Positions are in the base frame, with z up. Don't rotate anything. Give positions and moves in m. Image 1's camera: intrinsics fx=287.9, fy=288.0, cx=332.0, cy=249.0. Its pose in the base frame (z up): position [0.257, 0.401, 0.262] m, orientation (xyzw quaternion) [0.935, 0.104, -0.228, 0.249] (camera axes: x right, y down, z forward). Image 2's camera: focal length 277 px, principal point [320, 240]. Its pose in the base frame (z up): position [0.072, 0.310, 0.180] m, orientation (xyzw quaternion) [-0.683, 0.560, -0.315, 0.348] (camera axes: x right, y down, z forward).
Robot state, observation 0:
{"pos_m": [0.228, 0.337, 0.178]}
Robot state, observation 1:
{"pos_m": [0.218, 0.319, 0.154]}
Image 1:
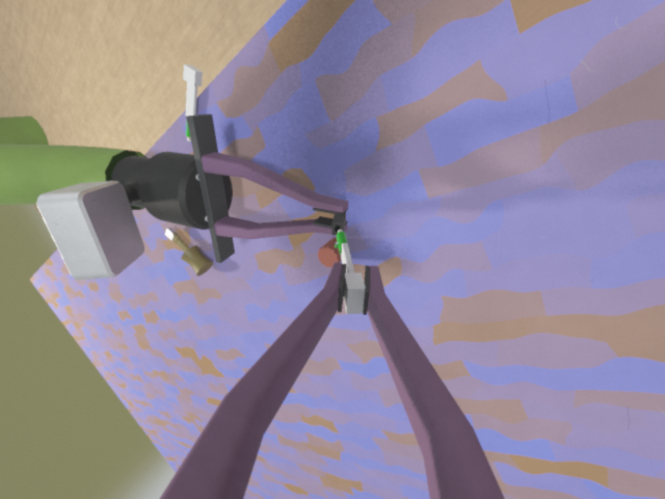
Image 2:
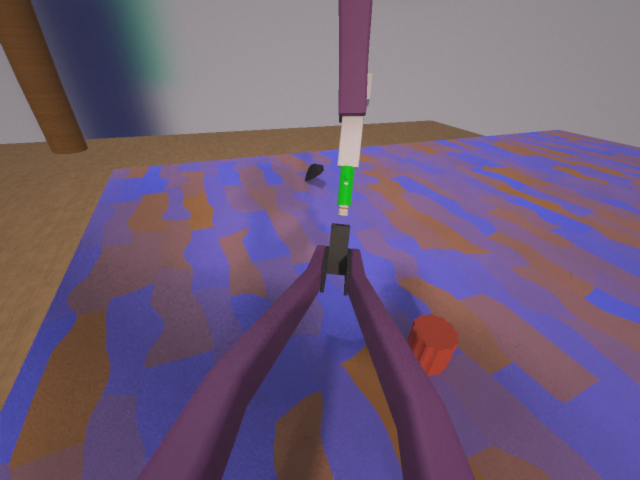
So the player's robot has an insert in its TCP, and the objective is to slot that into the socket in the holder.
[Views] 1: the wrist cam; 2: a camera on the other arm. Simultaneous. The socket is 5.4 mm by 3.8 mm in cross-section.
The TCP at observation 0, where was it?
[0.228, 0.337, 0.178]
